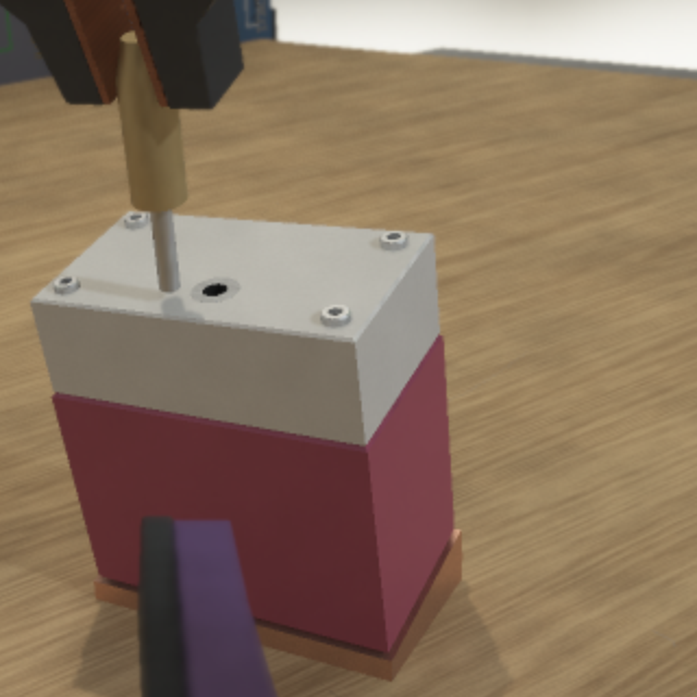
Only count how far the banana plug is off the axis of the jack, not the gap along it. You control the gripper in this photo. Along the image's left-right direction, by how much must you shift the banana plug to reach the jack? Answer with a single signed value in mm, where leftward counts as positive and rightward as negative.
-8 mm
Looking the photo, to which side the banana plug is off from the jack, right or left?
Left
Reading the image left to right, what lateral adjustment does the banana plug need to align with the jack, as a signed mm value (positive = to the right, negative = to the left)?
+8 mm
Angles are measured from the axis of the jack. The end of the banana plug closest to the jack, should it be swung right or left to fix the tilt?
It should be swung right.
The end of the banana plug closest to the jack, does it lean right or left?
It leans left.
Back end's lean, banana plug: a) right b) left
a
